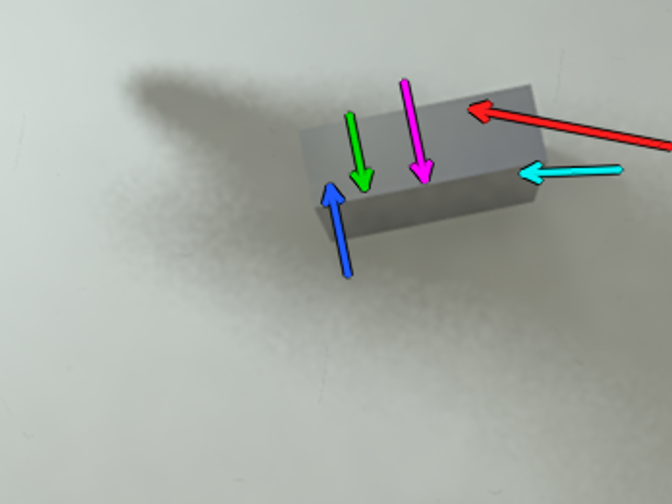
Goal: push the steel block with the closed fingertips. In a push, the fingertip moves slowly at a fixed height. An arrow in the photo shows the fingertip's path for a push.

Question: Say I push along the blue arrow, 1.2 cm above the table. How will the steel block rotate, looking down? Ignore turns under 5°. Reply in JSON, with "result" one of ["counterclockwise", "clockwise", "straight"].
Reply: {"result": "clockwise"}
